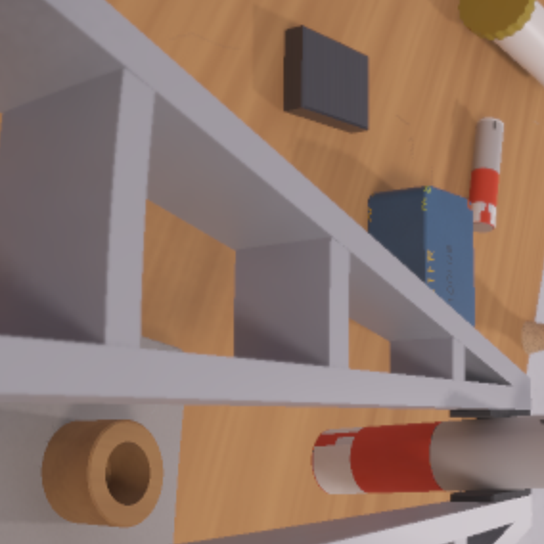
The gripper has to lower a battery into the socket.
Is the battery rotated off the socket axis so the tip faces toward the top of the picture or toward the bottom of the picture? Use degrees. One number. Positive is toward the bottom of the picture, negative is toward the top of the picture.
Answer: +2.8
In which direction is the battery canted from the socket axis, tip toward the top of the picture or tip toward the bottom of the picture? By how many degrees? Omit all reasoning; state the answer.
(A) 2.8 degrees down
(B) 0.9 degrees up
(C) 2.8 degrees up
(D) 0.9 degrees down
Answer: A
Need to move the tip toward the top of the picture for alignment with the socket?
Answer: no
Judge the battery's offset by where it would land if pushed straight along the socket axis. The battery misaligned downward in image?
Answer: No
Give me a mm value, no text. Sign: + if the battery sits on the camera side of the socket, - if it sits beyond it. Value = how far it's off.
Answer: -9
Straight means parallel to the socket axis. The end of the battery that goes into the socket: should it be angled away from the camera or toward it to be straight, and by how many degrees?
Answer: Toward the camera, 3.2°
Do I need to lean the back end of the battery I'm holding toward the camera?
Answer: No.
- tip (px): (329, 461)
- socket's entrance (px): (128, 473)
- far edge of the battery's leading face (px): (348, 462)
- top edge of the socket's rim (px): (128, 441)
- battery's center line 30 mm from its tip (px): (494, 453)
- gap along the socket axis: 38 mm
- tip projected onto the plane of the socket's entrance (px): (164, 459)
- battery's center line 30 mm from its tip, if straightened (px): (499, 463)
